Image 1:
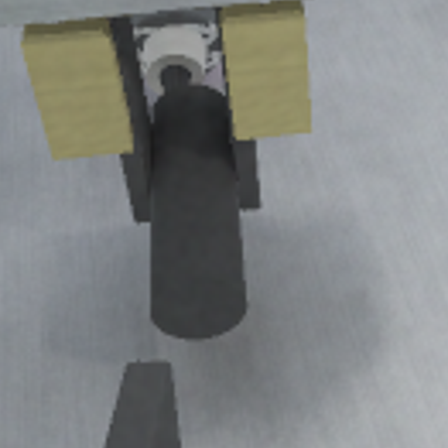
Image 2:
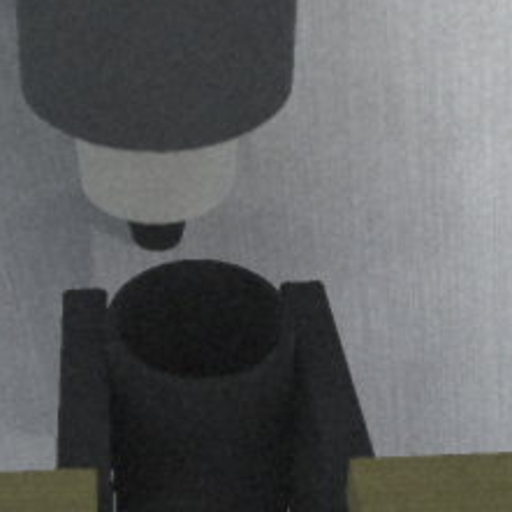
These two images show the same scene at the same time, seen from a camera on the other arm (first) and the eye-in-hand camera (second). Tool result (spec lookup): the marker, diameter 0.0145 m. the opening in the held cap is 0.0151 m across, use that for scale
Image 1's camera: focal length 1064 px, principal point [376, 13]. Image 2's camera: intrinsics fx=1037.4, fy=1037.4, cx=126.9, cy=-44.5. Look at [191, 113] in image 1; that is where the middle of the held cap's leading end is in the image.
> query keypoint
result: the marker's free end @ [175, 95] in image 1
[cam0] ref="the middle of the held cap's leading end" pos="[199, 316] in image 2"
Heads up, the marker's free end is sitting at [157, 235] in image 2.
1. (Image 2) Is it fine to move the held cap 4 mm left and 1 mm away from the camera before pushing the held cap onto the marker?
Yes. It's already straight, so go ahead.
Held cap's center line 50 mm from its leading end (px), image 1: [198, 302]
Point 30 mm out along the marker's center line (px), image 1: [175, 198]
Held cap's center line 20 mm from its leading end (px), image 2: [201, 482]
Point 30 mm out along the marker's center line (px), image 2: [159, 481]
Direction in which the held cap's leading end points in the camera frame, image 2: [-0.03, -0.93, -0.36]
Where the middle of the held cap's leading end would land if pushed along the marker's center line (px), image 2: [200, 245]
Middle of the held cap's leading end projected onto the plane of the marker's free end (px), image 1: [191, 88]
